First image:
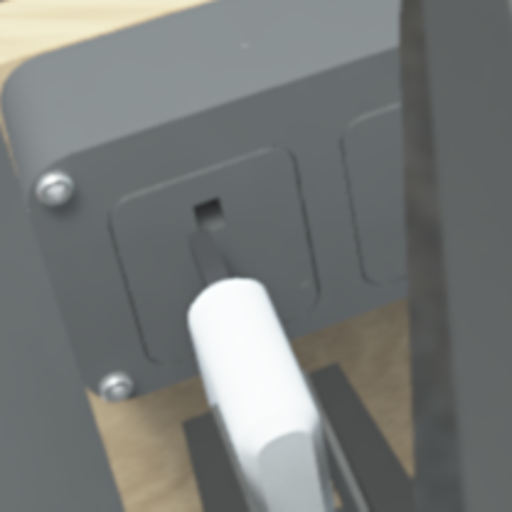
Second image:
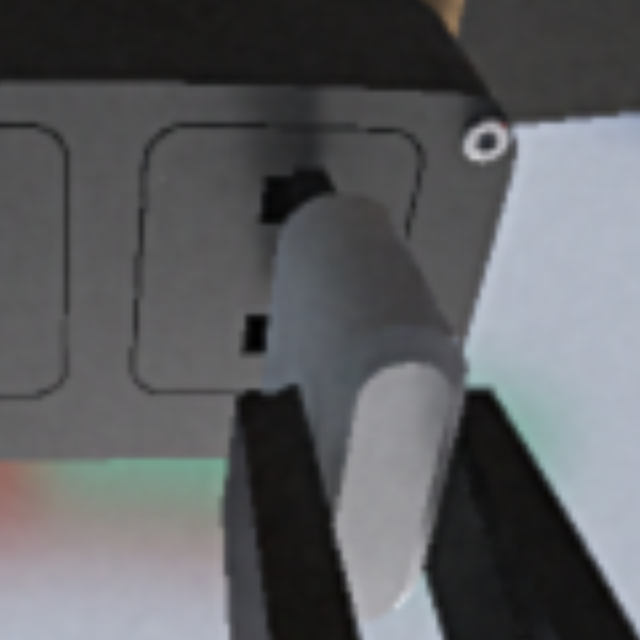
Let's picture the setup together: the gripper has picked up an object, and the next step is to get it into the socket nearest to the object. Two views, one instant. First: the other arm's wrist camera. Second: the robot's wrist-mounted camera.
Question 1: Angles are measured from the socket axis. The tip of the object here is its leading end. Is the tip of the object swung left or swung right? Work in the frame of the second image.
It's swung left.

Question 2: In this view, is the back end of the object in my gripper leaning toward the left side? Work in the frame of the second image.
No

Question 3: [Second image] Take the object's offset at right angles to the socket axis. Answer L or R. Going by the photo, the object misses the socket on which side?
R

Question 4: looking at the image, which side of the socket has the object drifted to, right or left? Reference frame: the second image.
right

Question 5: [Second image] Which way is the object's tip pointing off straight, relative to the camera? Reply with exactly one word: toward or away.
away
